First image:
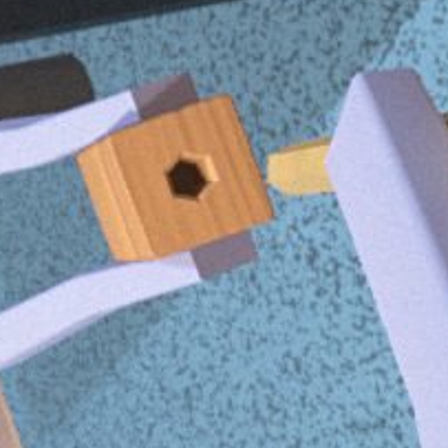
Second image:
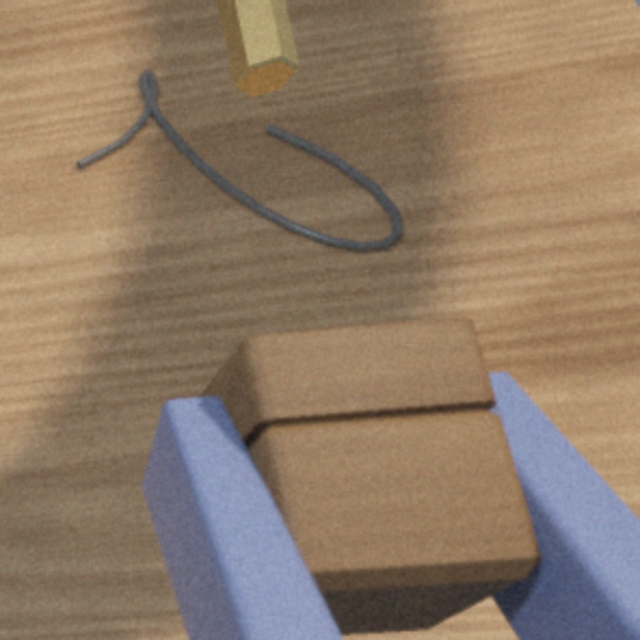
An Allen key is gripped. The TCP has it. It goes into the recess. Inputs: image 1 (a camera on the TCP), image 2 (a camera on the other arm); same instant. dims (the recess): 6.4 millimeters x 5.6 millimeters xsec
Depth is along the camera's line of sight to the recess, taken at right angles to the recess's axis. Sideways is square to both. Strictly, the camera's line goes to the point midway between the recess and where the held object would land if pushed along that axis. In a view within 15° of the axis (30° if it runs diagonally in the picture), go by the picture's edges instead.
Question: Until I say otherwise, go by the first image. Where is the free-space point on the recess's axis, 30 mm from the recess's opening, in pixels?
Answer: (262, 155)

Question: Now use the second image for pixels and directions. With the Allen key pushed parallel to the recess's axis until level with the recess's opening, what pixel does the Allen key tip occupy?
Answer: (340, 374)

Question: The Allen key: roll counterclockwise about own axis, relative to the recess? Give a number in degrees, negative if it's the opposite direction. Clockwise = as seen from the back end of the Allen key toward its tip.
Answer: -22

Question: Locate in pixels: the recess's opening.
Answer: (314, 373)

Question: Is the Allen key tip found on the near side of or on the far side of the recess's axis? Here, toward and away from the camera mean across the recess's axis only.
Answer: Far side

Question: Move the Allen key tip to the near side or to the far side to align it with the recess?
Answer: Near side

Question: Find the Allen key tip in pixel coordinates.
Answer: (266, 79)

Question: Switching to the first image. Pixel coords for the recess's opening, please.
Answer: (191, 176)

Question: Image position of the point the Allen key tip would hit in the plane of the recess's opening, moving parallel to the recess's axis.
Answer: (202, 191)

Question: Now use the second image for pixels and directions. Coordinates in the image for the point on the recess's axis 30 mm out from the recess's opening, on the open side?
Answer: (251, 113)

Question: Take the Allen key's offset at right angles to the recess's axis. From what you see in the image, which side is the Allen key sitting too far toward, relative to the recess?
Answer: The right

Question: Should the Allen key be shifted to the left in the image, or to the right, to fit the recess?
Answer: It should be shifted to the left.

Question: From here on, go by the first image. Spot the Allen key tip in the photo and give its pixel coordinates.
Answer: (290, 170)

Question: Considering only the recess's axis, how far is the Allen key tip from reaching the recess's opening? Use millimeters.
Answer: 35 mm

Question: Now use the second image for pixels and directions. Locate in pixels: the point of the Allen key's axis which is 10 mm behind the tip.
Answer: (250, 4)
